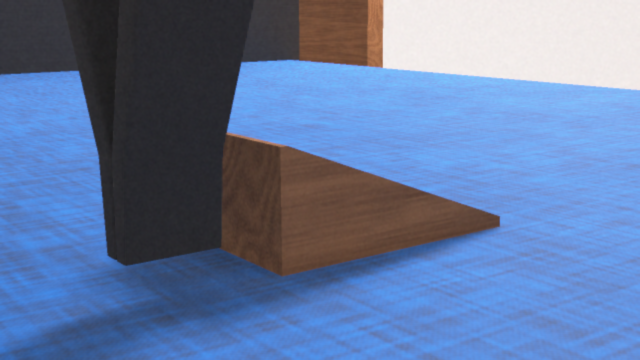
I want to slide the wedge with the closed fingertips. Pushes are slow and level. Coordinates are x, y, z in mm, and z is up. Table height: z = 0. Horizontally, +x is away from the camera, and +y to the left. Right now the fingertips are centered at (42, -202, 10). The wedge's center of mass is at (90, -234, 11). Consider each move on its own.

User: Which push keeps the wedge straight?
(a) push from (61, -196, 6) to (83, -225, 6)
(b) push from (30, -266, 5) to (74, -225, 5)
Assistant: (a)

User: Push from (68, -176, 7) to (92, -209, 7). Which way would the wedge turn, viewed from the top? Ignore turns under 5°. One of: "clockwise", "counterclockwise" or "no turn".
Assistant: clockwise

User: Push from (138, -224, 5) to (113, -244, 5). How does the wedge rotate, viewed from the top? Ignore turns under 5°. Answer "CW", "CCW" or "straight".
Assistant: CW
